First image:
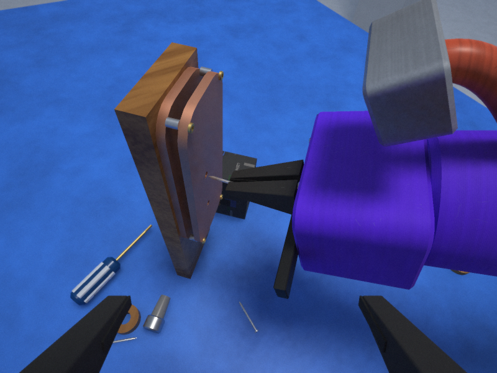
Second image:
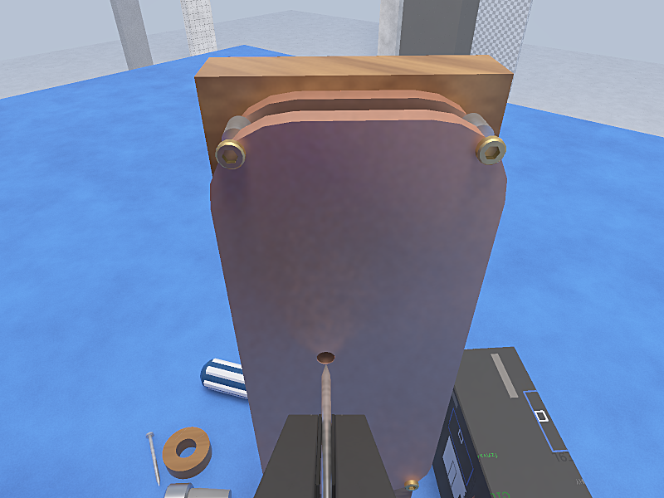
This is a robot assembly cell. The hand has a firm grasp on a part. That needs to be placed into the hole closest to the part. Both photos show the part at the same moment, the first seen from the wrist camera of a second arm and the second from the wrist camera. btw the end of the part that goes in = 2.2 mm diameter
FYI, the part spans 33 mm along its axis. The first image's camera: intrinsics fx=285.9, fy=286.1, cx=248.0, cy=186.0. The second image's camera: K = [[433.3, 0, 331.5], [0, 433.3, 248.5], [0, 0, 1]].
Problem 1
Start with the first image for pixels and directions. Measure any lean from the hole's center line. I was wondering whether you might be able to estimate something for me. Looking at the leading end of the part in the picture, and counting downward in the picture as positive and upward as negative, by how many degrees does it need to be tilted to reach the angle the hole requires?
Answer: +2°

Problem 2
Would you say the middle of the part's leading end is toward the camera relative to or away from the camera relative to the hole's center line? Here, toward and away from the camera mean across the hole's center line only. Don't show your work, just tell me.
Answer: Away
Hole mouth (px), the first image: [206, 174]
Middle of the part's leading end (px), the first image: [208, 176]
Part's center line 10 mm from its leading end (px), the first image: [222, 180]
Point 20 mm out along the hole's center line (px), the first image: [234, 182]
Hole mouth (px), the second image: [325, 358]
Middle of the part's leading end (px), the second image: [325, 365]
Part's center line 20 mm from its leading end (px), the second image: [326, 442]
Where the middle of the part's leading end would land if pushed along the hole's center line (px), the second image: [325, 360]
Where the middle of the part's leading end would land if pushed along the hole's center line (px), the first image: [206, 175]
